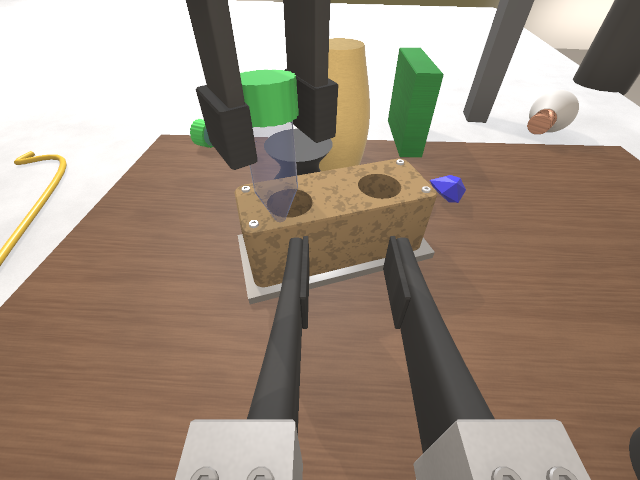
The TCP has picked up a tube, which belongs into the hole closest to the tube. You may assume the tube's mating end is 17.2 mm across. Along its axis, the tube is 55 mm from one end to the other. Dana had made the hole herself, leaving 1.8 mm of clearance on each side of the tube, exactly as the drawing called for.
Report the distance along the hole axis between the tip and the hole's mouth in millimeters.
0.4 mm
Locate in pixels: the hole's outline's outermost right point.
(312, 200)
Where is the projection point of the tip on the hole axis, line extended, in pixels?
(289, 201)
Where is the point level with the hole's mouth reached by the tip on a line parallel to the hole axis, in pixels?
(280, 219)
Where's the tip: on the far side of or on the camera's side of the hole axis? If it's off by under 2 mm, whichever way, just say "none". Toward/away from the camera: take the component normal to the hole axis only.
Camera's side
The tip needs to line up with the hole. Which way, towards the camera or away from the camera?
Away
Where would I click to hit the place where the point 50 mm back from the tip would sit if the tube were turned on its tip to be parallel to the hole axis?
(265, 97)
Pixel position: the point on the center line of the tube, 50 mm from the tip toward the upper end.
(263, 93)
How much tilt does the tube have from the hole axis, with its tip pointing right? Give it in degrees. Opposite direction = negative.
1
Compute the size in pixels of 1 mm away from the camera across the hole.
1.4
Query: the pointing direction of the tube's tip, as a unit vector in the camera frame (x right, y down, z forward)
[0.03, 0.78, 0.63]
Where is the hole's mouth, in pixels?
(289, 202)
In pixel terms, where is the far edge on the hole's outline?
(288, 189)
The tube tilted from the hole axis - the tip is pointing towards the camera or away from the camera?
Towards
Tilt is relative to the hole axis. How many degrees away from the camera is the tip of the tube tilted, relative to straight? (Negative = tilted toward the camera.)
-5°
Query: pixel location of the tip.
(280, 219)
